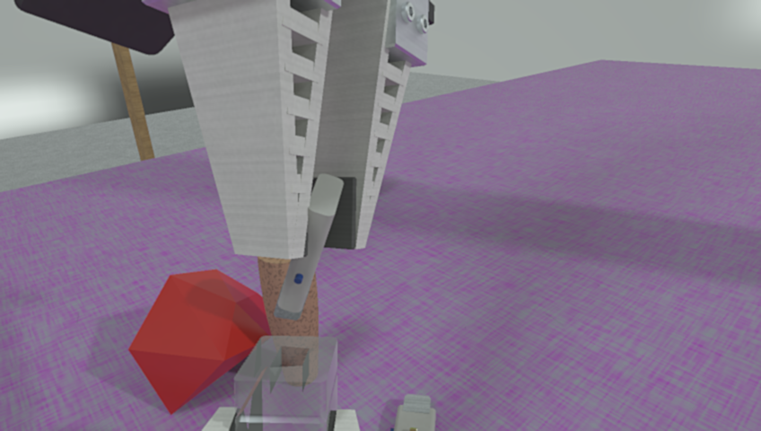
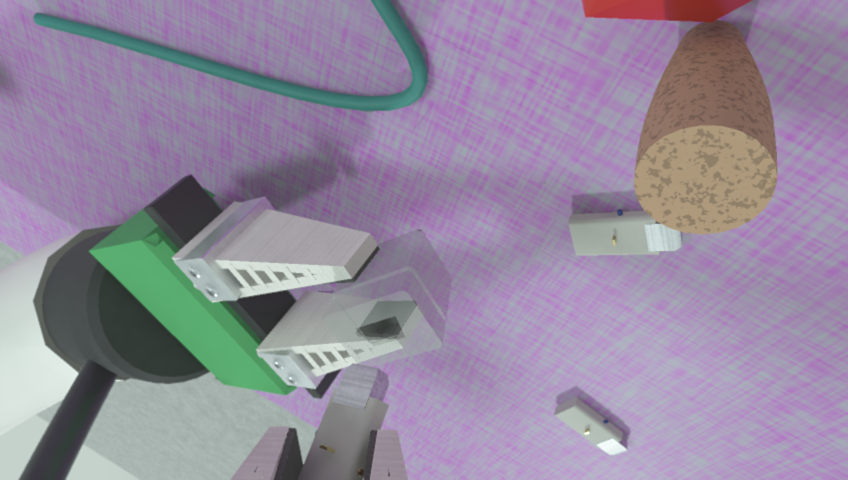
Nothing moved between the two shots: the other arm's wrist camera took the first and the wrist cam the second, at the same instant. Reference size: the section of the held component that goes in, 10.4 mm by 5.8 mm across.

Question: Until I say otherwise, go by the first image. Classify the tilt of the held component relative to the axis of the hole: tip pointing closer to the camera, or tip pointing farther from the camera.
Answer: farther
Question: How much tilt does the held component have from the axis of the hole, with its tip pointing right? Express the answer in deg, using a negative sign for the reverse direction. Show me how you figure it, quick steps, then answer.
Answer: Tip at (289, 307)
30 mm back along its center line: (322, 204)
If it were straight, that would be at (287, 178)
The difference has a component of 32.5 px right
At about 4.77 px/mm, that's 32.5 / 4.77 = 6.8 mm
Its rear end leans asin(6.8 / 30) = 13° that way, so its tip points left
Answer: -13
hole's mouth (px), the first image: (290, 356)
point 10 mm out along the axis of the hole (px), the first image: (290, 315)
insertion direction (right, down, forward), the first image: [-0.01, 0.99, 0.14]
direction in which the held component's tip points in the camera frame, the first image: [-0.32, 0.79, 0.52]
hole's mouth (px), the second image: (382, 332)
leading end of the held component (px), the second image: (371, 369)
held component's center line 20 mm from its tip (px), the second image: (337, 457)
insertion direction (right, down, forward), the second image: [0.13, -0.57, 0.81]
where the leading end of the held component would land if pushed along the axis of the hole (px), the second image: (381, 332)
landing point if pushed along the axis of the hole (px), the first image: (290, 356)
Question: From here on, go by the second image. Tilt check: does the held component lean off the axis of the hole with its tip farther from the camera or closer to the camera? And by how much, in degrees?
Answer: closer, 31°
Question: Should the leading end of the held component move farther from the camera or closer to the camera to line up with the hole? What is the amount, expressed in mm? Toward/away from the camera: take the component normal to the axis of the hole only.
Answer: 0.0 mm
